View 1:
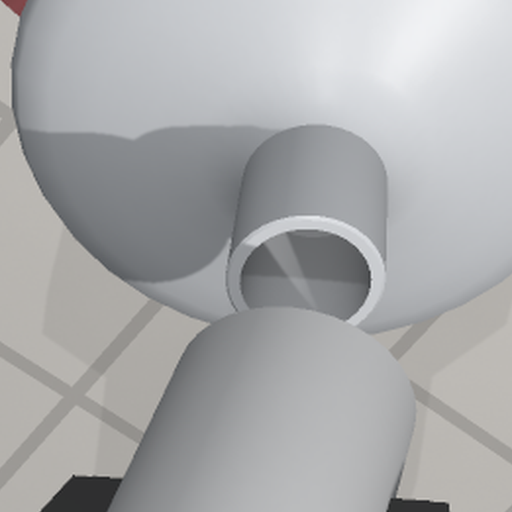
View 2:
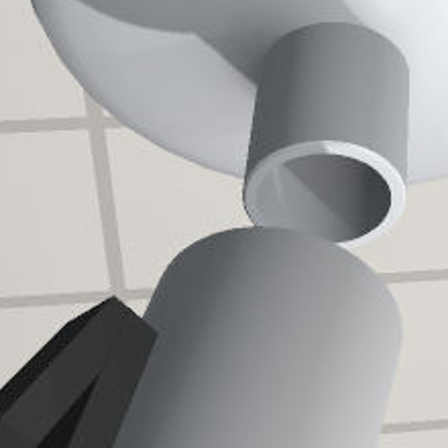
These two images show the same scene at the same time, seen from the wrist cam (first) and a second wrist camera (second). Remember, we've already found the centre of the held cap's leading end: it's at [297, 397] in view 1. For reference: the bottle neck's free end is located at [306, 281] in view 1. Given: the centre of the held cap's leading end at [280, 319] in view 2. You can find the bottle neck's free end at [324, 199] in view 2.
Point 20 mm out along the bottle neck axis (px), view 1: [288, 457]
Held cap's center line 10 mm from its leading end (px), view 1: [260, 498]
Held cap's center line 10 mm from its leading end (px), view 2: [243, 424]
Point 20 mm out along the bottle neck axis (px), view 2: [306, 417]
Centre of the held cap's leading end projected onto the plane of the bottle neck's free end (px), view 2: [290, 217]
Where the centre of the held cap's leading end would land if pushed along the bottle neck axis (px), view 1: [305, 314]
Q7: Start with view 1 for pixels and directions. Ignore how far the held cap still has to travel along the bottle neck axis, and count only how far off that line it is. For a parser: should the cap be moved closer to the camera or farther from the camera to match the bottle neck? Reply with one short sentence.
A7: It should be moved closer to the camera.
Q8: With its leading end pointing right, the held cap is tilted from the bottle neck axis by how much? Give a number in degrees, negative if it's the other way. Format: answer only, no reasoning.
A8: 11
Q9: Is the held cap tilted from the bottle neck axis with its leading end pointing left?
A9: No
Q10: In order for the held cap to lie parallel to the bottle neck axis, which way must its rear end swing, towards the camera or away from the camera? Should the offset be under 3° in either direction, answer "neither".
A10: Towards
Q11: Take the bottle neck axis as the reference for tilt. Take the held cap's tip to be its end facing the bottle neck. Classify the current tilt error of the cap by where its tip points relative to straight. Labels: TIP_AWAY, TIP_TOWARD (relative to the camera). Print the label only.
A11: TIP_TOWARD
